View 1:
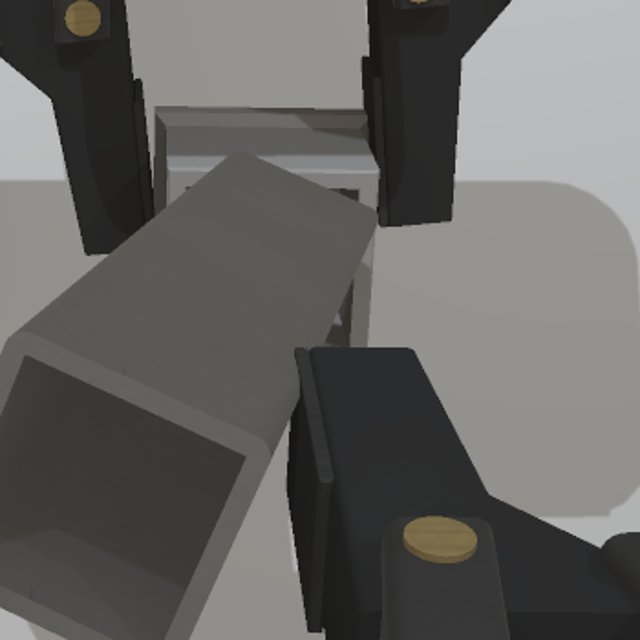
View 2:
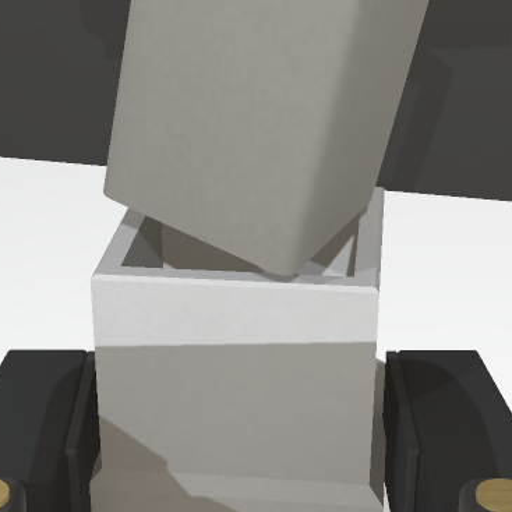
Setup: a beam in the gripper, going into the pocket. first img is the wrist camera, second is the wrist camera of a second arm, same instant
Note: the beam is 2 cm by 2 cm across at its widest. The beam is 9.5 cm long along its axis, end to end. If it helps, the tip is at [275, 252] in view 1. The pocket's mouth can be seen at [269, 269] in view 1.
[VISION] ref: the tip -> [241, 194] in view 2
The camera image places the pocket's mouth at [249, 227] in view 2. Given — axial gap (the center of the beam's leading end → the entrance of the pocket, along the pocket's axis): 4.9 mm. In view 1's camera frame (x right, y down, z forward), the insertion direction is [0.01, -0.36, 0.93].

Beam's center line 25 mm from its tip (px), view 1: [244, 295]
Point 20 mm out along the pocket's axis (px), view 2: [249, 26]
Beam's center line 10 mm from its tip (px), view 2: [262, 100]
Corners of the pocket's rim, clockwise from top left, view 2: [160, 184], [362, 192], [354, 277], [120, 266]
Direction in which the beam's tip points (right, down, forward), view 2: [-0.18, 0.79, 0.59]
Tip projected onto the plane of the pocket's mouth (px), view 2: [241, 242]
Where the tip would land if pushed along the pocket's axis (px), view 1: [272, 240]

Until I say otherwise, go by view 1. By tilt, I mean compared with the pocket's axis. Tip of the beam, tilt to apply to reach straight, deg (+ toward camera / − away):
9.9°

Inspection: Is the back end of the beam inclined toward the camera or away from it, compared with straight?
The back end is inclined 9.9° toward the camera.

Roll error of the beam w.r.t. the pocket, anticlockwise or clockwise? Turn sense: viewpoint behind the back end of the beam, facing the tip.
Clockwise

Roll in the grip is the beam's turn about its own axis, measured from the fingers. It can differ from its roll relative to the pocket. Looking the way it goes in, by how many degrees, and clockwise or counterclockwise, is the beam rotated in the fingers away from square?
It's rotated 21.3° clockwise away from square.

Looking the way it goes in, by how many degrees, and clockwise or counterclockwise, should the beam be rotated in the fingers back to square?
It should be rotated 21.3° counterclockwise back to square.

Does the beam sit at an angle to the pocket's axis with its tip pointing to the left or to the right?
Right

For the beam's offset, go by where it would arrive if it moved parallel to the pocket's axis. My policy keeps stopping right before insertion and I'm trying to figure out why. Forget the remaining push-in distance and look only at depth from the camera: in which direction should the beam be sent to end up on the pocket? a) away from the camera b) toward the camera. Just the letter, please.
a

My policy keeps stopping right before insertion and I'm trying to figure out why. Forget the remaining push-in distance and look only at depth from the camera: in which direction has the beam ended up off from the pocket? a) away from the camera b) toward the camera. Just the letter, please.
b

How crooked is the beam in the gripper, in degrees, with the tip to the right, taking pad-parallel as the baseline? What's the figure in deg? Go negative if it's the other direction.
12.4

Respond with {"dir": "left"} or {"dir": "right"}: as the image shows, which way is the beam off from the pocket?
{"dir": "right"}

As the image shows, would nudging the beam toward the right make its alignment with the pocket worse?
Yes
